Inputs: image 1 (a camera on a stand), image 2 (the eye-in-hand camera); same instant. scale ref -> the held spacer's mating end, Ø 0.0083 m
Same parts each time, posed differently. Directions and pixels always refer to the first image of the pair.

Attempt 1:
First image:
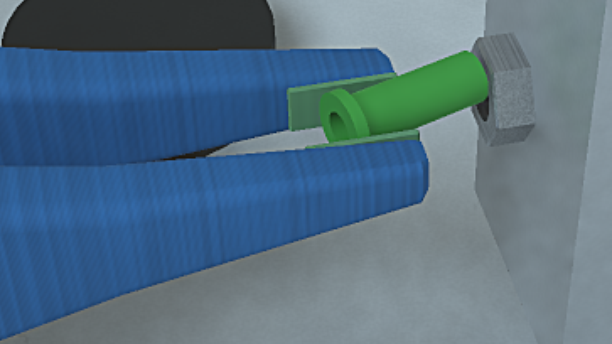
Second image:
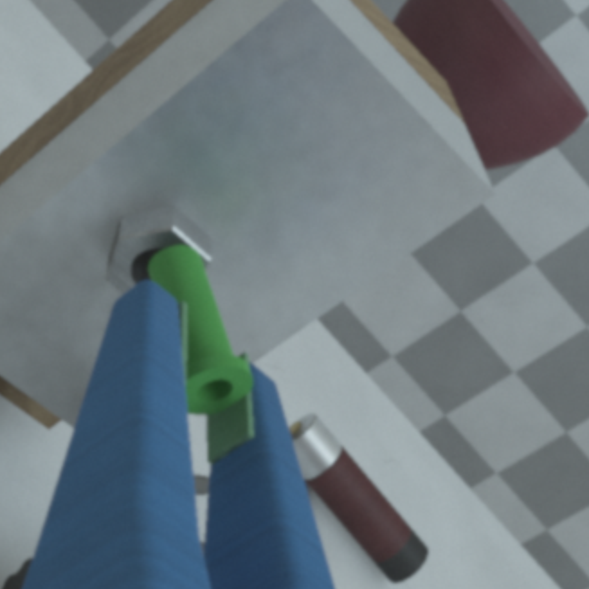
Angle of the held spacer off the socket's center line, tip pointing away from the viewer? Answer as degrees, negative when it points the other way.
16
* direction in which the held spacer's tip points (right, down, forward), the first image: [0.85, -0.34, 0.40]

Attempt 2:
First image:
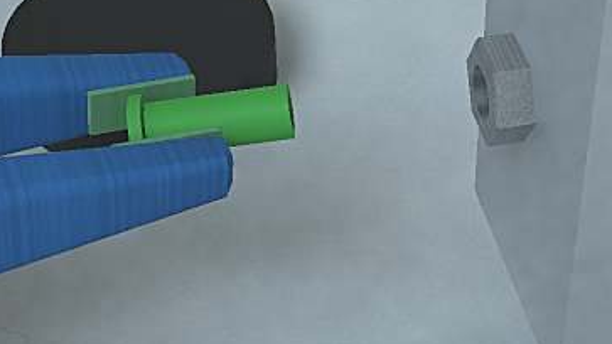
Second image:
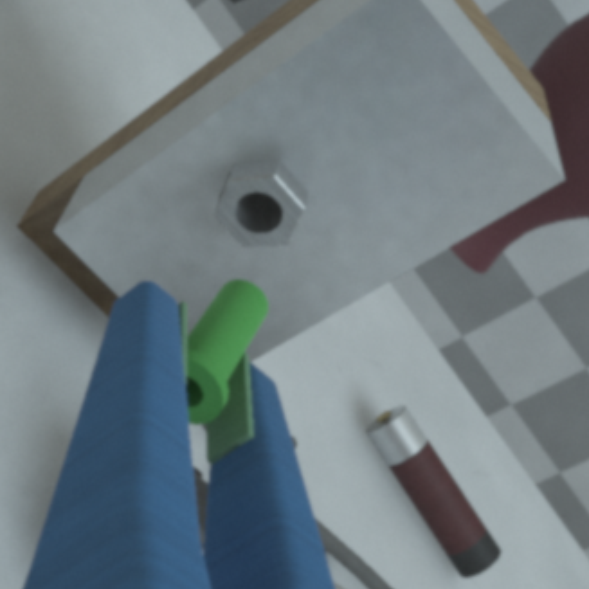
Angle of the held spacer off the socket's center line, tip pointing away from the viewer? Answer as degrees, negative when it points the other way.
-12
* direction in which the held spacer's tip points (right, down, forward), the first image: [0.99, -0.13, -0.05]

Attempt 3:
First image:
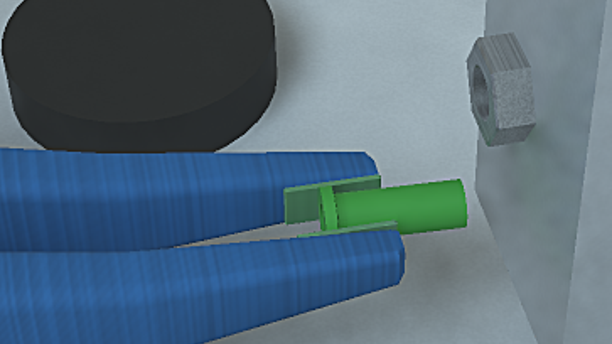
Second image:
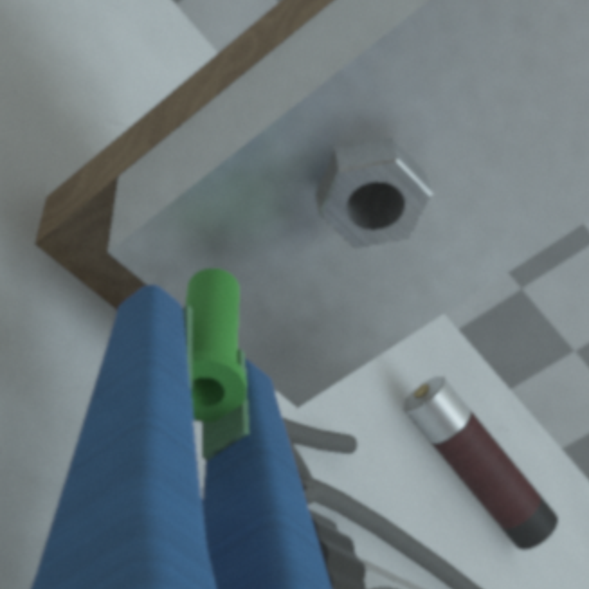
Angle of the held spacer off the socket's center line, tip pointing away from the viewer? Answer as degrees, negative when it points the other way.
-3
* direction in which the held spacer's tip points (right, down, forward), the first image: [0.99, -0.11, 0.10]

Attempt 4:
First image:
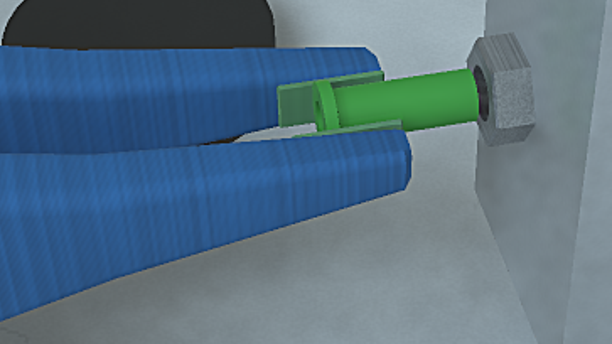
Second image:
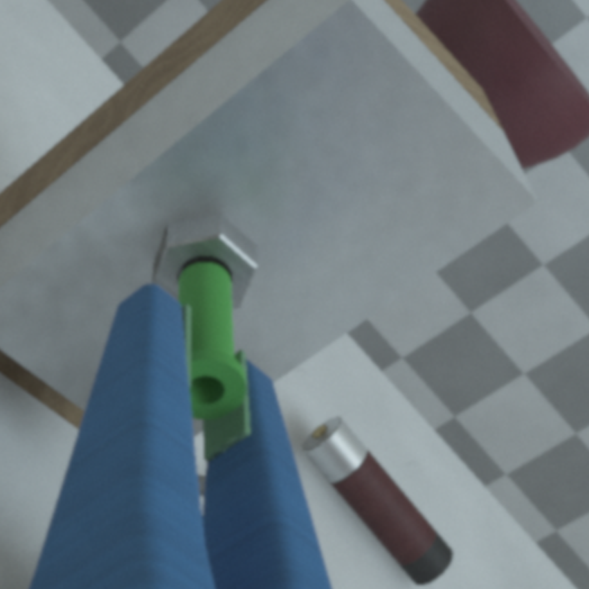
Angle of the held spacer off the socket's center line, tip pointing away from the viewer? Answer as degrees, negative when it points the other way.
0
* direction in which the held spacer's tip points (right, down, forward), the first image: [0.98, -0.16, 0.15]
